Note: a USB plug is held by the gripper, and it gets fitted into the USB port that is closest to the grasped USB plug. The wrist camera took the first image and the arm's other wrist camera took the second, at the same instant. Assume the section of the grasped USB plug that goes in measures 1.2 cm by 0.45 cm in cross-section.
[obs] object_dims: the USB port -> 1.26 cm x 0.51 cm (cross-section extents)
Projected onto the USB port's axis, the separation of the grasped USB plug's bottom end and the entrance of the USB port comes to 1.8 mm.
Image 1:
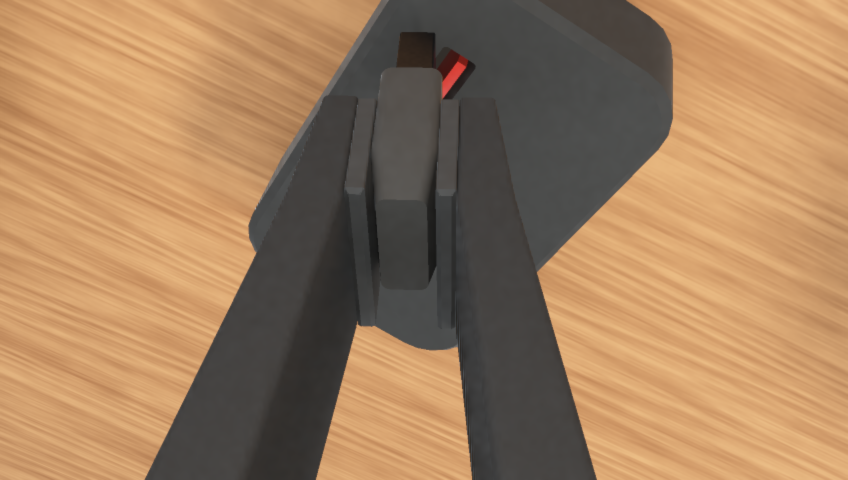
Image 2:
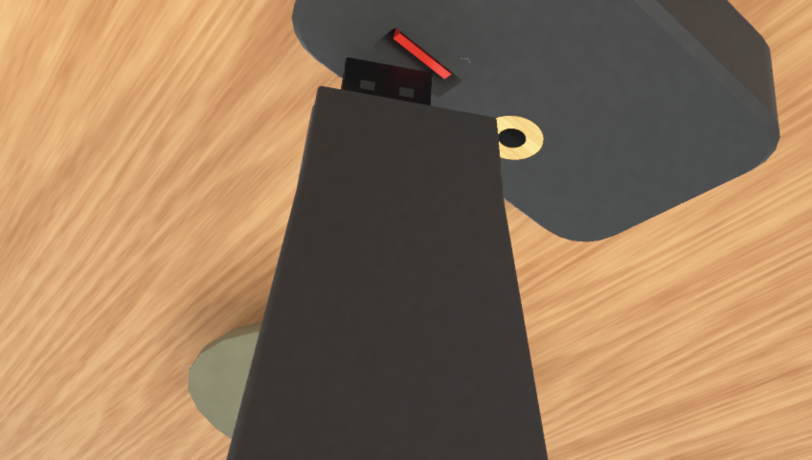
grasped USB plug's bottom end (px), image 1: [418, 70]
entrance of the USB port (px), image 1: [436, 88]
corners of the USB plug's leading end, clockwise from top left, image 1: [400, 30], [435, 31], [436, 107], [403, 107]
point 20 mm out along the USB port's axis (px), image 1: [406, 175]
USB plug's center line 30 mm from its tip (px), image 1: [404, 230]
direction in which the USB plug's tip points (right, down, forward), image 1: [0.05, -0.71, 0.71]
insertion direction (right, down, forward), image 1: [0.19, -0.63, 0.75]
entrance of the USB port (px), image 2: [417, 63]
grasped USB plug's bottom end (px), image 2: [386, 77]
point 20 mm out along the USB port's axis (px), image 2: [393, 171]
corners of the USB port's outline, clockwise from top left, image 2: [371, 46], [395, 26], [462, 80], [438, 98]
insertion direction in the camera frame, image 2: [0.16, -0.78, 0.61]
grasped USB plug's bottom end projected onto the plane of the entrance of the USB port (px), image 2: [389, 68]
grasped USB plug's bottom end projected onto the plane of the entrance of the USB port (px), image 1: [421, 63]
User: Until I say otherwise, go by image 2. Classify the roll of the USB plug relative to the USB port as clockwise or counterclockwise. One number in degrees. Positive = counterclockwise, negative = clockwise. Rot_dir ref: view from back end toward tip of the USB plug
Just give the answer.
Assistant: 31.2
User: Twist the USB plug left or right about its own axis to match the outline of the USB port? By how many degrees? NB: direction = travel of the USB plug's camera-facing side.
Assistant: right, 31.2 deg
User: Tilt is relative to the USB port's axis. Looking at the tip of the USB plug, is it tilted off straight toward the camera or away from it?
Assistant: Away
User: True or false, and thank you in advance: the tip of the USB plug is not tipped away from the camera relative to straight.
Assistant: False
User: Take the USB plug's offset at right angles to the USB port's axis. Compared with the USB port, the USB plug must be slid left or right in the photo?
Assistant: Right
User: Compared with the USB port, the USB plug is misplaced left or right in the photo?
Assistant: Left
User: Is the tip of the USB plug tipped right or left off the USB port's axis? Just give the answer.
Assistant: left
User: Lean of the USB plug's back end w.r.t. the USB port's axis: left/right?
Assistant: right
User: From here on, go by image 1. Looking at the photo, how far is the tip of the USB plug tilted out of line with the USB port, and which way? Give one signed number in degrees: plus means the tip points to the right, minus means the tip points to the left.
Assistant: -9.2°
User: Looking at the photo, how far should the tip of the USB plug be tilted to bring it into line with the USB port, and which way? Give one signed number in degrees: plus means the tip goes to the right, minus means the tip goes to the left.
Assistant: 9.2°
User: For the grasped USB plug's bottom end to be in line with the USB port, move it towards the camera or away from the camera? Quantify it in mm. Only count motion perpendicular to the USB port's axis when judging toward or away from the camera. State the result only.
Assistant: away, 2.9 mm
